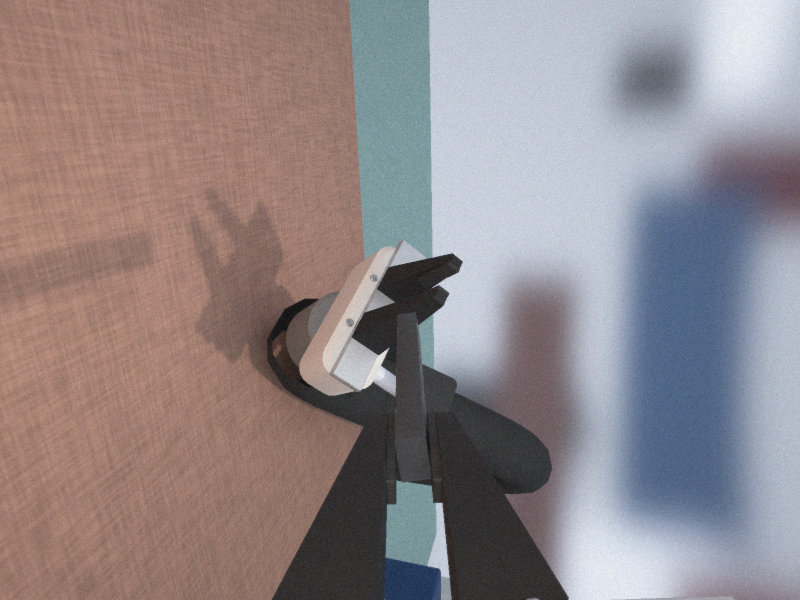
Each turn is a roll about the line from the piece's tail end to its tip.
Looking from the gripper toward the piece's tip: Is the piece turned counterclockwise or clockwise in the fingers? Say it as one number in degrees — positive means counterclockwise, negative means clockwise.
6
